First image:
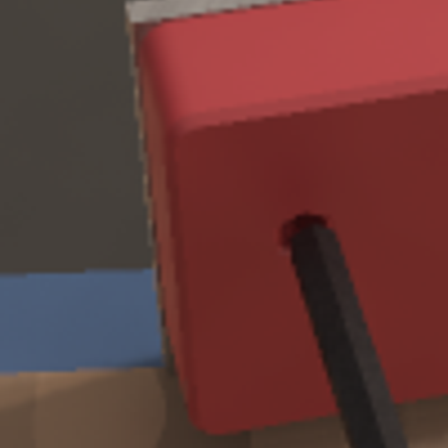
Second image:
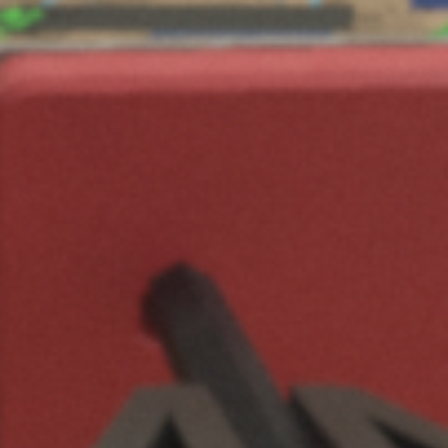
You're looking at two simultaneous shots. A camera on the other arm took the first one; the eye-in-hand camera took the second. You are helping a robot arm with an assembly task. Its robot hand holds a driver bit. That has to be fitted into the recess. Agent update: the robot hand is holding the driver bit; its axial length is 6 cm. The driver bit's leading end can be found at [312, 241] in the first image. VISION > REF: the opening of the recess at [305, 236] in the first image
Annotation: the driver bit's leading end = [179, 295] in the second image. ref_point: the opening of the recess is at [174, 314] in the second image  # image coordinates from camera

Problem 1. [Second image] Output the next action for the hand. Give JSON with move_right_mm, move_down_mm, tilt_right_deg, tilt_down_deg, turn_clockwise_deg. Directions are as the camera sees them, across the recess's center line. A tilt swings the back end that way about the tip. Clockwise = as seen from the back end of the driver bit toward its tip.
{"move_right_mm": 0.0, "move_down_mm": 2.4, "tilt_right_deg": 0, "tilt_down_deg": 0, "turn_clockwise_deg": -1}
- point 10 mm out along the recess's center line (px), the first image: [323, 293]
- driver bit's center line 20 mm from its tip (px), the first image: [351, 362]
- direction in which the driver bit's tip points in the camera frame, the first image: [-0.21, -0.66, 0.72]
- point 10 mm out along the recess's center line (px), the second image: [186, 341]
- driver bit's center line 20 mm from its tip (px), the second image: [207, 351]
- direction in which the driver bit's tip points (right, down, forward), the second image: [0.00, -0.29, 0.96]
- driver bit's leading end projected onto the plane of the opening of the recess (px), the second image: [175, 286]
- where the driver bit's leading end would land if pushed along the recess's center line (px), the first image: [305, 220]
